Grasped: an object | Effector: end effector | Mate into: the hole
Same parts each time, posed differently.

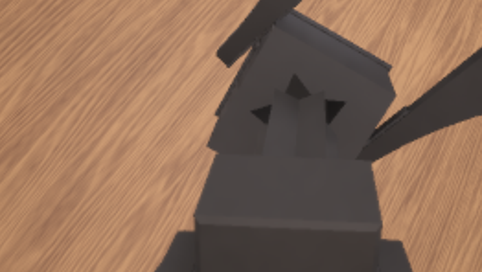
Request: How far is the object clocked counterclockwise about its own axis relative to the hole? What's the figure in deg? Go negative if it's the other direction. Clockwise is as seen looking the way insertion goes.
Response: 28

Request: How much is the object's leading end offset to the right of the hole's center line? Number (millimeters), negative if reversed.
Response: 0

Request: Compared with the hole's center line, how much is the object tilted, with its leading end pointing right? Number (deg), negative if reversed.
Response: 0

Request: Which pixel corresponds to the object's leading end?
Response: (298, 121)

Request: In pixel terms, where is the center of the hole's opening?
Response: (299, 121)

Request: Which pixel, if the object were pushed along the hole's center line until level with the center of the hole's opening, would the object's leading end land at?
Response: (298, 119)

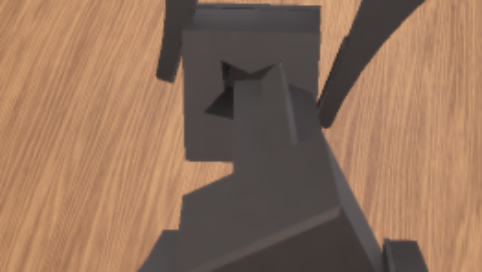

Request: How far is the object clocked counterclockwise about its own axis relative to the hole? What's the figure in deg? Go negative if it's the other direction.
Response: 27

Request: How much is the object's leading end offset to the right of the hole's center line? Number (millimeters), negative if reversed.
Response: 6

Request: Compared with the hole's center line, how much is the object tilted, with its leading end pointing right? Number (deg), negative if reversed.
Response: -4

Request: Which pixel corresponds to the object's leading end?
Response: (271, 98)

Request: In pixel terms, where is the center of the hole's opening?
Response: (250, 99)

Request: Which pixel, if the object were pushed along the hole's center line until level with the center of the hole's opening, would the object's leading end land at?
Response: (271, 87)

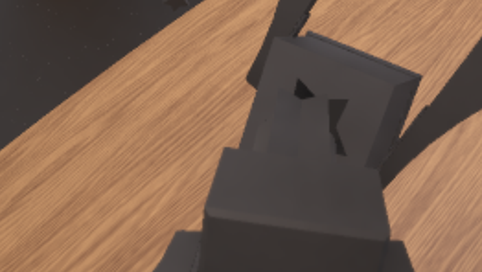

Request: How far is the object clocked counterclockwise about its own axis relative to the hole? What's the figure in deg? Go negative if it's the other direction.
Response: 9

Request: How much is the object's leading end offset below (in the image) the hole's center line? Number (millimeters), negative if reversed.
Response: -2

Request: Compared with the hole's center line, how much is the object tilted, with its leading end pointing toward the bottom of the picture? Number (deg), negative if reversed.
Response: -18

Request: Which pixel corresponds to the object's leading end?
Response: (298, 121)

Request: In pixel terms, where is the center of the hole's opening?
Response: (310, 124)

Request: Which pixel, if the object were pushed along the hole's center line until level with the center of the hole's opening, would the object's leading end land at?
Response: (312, 116)

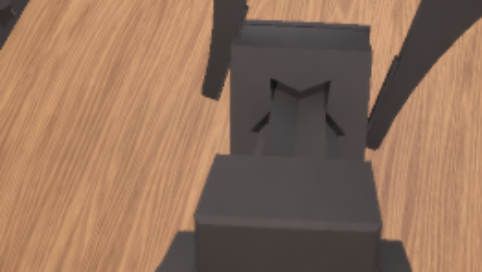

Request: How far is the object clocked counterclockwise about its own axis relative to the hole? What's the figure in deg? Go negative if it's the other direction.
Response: 0

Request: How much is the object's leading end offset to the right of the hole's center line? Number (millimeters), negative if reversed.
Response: 0

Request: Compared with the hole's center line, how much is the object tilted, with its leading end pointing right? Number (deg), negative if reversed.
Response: 0

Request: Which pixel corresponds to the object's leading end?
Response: (298, 121)

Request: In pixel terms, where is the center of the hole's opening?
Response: (298, 118)

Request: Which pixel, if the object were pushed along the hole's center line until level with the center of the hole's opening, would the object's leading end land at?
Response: (298, 118)

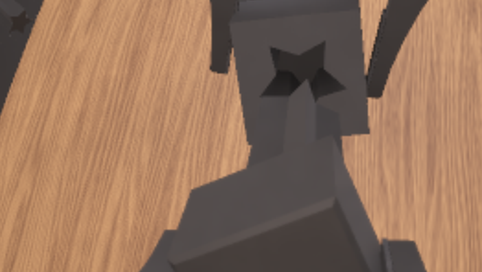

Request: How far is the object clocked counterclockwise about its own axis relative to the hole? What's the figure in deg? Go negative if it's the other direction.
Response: 17

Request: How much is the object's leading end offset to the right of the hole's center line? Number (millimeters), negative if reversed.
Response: 0

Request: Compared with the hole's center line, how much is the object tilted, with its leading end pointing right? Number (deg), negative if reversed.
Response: 0

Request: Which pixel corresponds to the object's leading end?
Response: (297, 116)

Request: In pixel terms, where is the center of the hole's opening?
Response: (301, 79)

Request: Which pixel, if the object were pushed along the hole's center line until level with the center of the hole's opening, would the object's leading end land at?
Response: (299, 89)
